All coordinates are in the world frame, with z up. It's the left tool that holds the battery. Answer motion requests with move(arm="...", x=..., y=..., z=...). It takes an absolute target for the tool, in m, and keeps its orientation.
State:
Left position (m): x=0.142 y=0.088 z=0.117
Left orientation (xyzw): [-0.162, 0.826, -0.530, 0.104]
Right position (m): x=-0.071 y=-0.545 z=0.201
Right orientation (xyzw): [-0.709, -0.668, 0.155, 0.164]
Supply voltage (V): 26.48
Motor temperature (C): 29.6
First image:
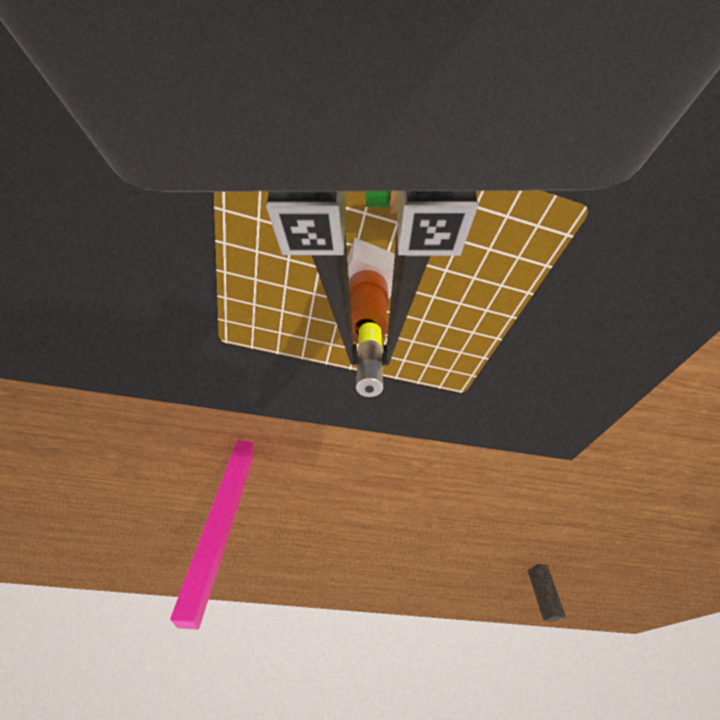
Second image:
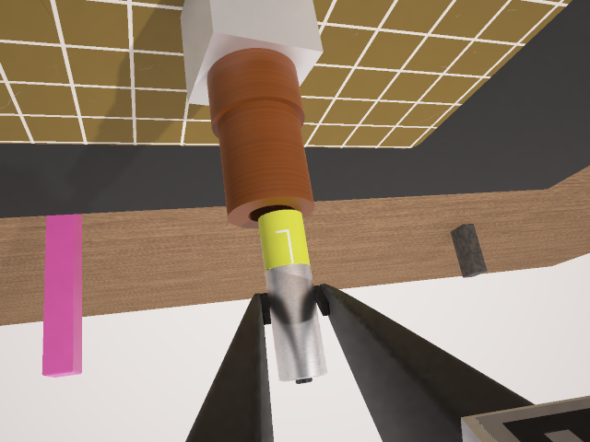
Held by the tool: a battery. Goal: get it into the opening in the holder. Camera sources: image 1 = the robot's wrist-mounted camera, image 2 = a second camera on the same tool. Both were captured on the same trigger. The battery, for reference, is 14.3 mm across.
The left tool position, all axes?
x=0.142 y=0.088 z=0.117
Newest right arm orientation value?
[-0.709, -0.668, 0.155, 0.164]
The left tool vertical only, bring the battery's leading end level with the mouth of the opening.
move(arm="left", x=0.142, y=0.088, z=0.117)
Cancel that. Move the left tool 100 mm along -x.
move(arm="left", x=0.042, y=0.088, z=0.117)
